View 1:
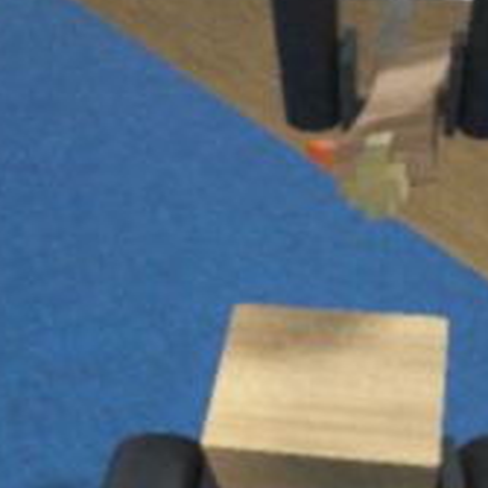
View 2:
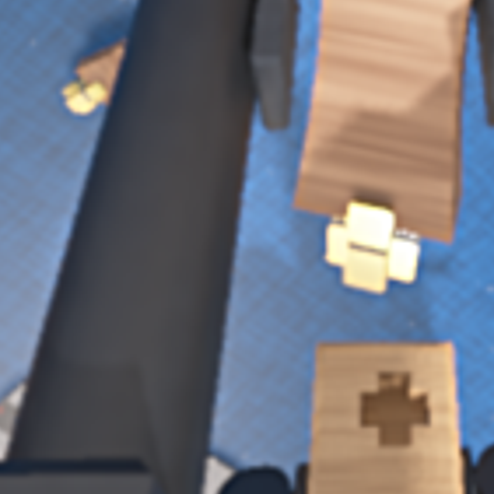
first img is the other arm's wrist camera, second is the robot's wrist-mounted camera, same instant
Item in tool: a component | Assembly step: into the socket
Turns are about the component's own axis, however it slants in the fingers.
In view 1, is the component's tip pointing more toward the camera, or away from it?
toward
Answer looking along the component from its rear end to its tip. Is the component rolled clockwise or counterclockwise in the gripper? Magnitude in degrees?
13° clockwise
